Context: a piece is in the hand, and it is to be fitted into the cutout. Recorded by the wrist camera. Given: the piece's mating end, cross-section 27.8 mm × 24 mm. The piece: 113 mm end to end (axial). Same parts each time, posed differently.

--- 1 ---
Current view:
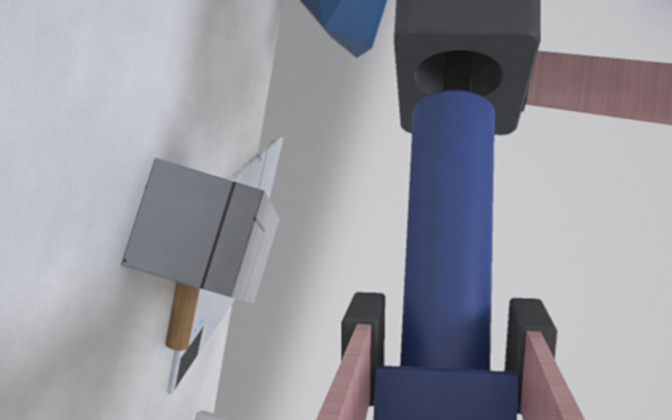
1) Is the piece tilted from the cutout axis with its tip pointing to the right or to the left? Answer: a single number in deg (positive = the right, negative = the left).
0
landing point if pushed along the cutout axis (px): (454, 77)

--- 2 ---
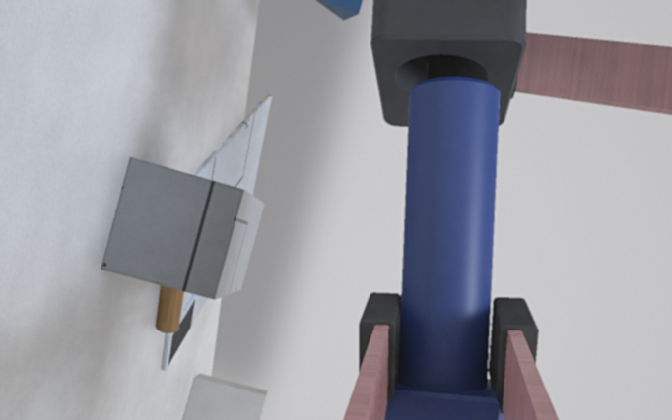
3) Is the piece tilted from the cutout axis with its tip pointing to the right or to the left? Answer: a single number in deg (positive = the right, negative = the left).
0
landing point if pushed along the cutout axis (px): (455, 59)

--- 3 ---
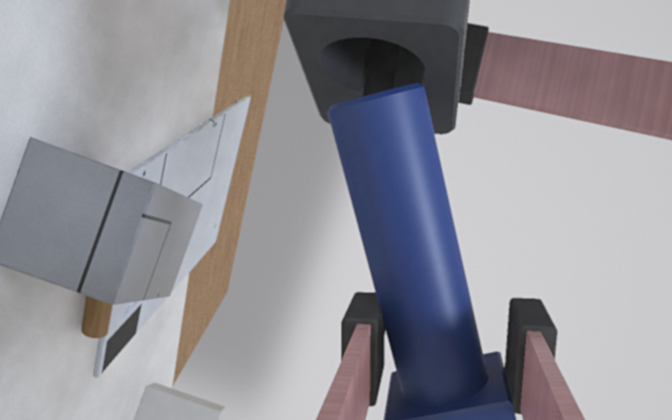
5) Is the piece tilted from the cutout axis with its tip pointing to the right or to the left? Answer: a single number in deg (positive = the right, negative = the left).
-23
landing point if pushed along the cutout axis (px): (378, 65)
